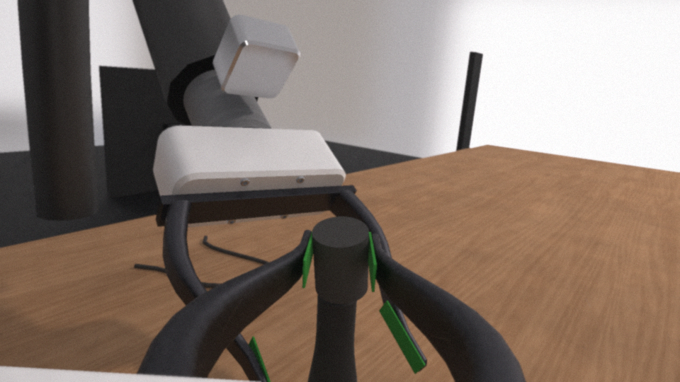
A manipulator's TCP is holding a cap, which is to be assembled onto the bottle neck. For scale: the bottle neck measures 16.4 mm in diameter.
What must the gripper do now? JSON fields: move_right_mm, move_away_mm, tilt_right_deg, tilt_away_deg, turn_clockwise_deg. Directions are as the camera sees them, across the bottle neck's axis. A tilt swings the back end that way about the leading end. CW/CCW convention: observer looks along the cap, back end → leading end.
{"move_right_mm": -1.5, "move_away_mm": 5.2, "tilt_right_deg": 4, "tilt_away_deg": 9, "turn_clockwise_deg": 0}
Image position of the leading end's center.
(341, 286)
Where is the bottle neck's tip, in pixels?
(337, 294)
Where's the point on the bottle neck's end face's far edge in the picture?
(338, 284)
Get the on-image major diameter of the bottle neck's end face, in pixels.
40 px
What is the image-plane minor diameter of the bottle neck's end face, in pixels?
22 px
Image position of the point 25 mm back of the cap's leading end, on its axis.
(340, 233)
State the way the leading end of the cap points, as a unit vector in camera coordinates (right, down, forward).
[0.02, 0.89, 0.46]
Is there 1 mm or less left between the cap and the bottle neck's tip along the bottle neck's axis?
No
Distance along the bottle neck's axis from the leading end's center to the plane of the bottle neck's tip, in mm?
7.1 mm
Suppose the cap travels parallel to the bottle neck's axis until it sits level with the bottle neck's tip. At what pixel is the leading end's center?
(340, 301)
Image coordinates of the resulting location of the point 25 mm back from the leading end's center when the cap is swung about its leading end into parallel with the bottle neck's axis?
(344, 228)
